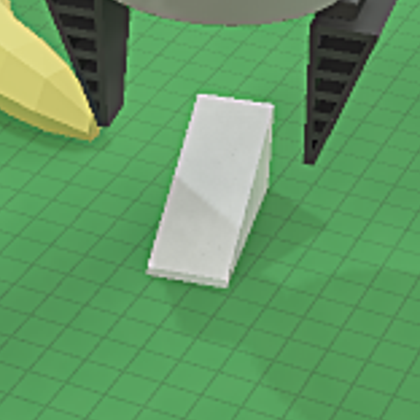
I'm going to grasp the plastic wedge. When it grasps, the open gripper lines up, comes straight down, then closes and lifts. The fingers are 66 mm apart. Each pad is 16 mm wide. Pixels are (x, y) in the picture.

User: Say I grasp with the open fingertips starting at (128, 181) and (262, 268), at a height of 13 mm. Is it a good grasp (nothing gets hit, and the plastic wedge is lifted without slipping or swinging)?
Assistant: No.
